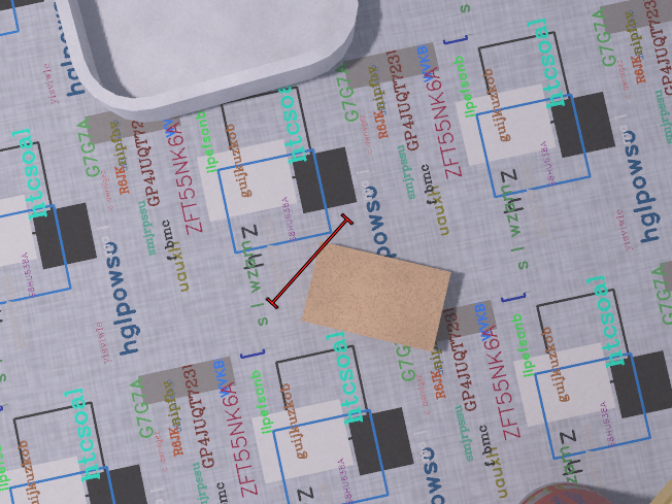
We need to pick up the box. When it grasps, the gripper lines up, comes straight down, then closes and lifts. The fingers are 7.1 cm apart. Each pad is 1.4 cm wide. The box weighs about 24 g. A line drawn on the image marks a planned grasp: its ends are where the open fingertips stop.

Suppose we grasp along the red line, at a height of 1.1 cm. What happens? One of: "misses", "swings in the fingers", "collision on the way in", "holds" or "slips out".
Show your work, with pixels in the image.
Open fingertips: [272, 303] and [347, 219]
Way in: clear.
The fingers overlap it by 1.2 cm from their tips.
They meet a corner or a slope.
That's too steep for friction to hold.
Answer: slips out
